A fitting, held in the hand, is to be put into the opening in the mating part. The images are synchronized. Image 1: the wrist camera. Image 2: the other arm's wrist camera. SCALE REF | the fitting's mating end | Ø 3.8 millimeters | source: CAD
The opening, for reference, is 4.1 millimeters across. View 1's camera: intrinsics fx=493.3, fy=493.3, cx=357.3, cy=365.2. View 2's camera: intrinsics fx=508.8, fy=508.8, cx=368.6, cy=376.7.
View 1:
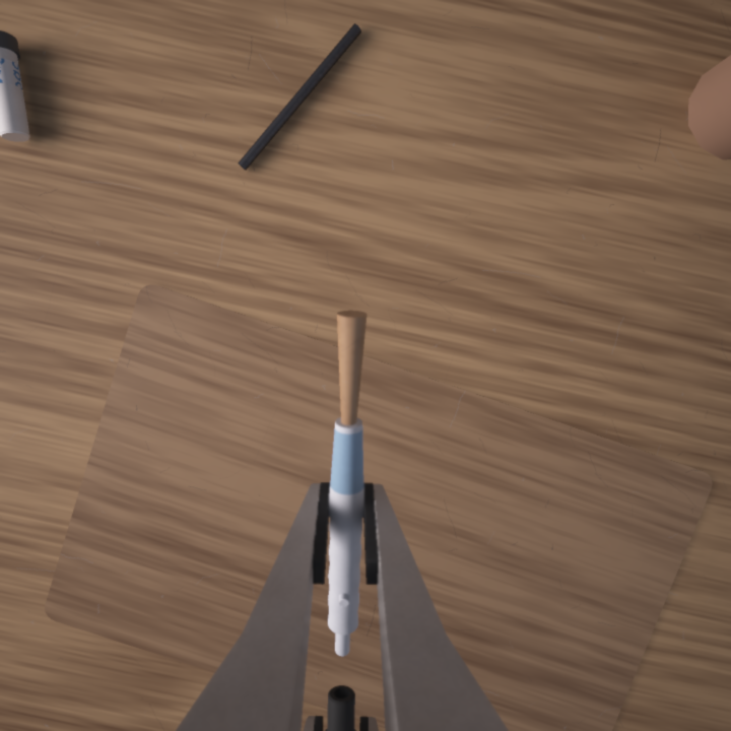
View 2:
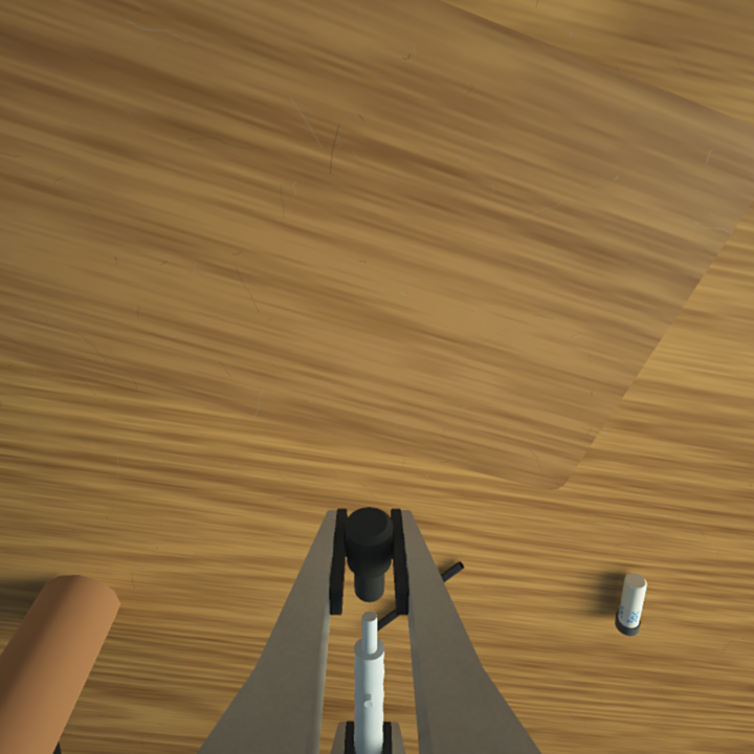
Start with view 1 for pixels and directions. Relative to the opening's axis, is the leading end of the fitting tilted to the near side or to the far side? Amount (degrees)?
Far side, 19 degrees

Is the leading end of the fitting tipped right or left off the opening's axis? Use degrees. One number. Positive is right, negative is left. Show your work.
Leading end at (342,650)
50 mm back along its center line: (347,483)
If it were straight, that would be at (346,457)
The difference has a component of 1.4 px right
At about 4.14 px/mm, that's 1.4 / 4.14 = 0.3 mm
Its rear end leans asin(0.3 / 50) = 0° that way
Answer: 0

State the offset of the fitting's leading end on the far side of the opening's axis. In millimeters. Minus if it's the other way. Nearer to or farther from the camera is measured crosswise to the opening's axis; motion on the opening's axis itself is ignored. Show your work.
View 1: leading end at (342,650), opening at (341,693)
View 2: leading end at (369,616), opening at (369,589)
Let g be the gap along the axis, d the offset away from view 1's camera, and s the offset to the right in view 1
s ≈ 0.0 mm
In view 1 it looks 9.3 mm out along the axis: 0.83 g + 0.56 d = 9.3
In view 2 it looks 6.2 mm out along the axis: 0.54 g - 0.84 d - 0.01 s = 6.2
Solving: g = 11.3 mm, d = -0.1 mm
Answer: -0.1
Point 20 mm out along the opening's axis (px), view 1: (343,616)
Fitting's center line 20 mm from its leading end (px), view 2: (368,681)
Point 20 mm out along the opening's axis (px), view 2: (369,634)
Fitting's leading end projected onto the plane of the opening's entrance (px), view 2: (369,589)
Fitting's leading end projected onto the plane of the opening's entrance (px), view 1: (341,693)
